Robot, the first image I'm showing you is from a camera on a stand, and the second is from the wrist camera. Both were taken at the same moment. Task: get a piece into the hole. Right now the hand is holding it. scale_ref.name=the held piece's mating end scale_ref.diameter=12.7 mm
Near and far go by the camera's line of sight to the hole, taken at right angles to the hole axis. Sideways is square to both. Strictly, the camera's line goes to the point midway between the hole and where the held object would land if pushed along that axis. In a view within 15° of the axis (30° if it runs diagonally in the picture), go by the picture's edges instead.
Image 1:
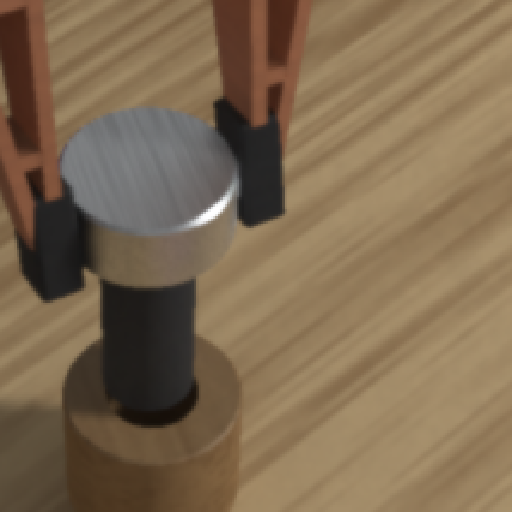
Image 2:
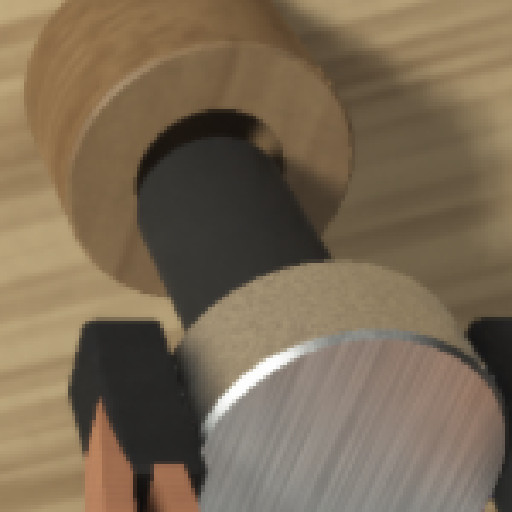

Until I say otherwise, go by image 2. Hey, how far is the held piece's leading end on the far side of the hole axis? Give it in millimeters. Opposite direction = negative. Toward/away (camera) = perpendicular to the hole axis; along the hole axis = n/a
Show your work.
Image 2: tip at x=209, y=202, hole at x=209, y=176
Image 1: tip at x=148, y=375, hole at x=152, y=391
Let g be the gap along the axis, d the offset away from image 2's camera, and s the offset to the right in image 2
s ≈ -1.1 mm
In image 2 it looks 2.0 mm out along the axis: 0.52 g + 0.85 d = 2.0
In image 1 it looks -0.6 mm across the axis (right is positive): -0.86 d - 0.51 s = -0.6
Solving: g = 1.6 mm, d = 1.4 mm
Answer: 1.4
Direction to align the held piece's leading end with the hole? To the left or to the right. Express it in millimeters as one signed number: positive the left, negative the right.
-1.1
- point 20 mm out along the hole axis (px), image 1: x=151, y=294
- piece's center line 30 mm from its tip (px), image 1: x=147, y=222
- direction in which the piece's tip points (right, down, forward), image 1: [-0.01, 0.62, 0.79]
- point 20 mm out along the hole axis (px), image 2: x=274, y=292
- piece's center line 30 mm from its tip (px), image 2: x=309, y=392
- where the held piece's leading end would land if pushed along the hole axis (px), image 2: x=204, y=193
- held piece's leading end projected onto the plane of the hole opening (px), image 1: x=148, y=383
